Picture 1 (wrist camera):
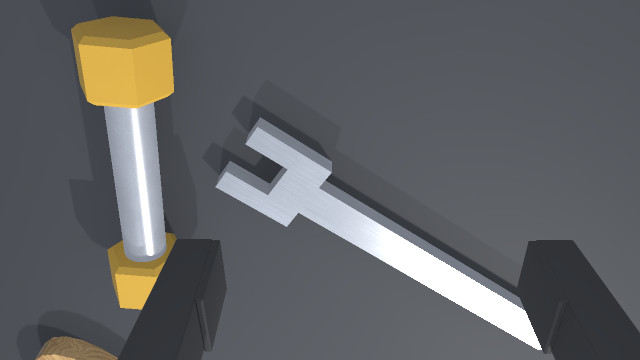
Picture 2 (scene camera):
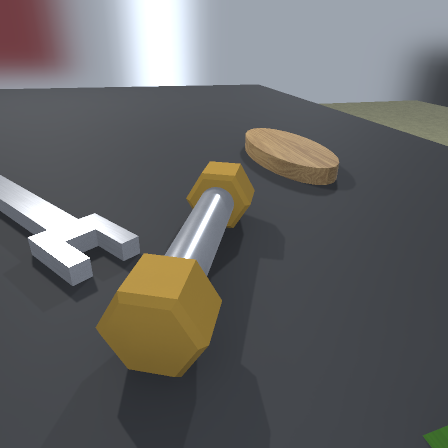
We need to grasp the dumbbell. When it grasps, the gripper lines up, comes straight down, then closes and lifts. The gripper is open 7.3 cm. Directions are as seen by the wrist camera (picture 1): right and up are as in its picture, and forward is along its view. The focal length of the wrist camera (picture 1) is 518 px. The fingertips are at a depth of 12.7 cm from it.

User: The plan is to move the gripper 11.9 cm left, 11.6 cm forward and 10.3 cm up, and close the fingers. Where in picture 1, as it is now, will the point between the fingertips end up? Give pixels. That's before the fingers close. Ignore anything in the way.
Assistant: (92, 5)

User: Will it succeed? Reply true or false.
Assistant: false

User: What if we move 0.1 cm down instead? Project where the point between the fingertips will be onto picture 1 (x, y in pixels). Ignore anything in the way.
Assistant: (371, 269)

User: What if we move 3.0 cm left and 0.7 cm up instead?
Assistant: (248, 235)
